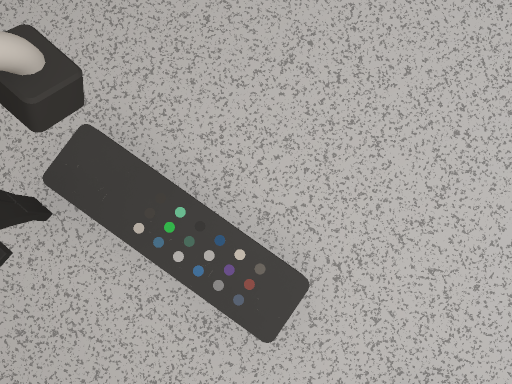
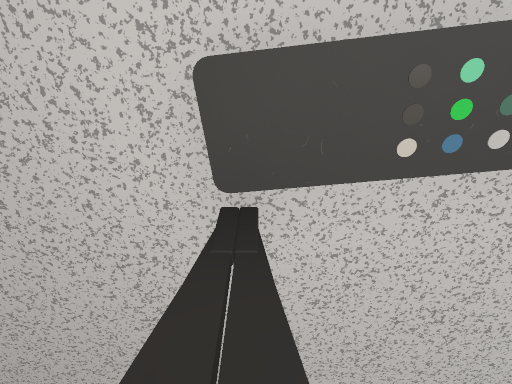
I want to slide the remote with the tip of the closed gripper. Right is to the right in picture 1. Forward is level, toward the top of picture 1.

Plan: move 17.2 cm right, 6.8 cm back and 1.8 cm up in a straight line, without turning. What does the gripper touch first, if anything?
The remote
